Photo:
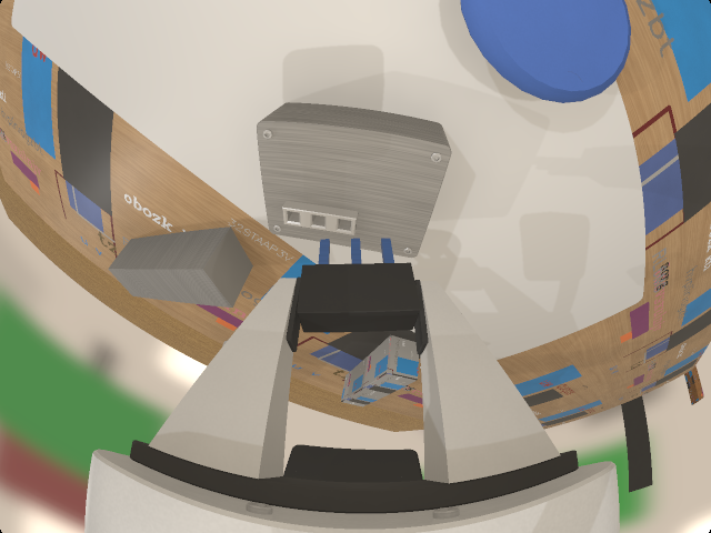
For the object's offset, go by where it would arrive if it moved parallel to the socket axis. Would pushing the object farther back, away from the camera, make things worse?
No

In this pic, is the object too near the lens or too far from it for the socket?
Too near

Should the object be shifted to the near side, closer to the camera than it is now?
No

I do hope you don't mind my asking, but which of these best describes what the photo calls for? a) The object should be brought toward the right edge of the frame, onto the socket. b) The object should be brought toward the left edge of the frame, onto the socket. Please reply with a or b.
b

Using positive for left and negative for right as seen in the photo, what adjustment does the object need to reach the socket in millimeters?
+17.6 mm

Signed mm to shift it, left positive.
17.6 mm

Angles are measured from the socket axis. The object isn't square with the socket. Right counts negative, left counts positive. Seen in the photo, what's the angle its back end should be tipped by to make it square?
10.3°

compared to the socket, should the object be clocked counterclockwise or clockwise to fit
clockwise

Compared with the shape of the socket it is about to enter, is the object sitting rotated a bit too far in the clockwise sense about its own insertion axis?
No

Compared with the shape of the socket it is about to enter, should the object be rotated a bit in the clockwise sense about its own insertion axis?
Yes
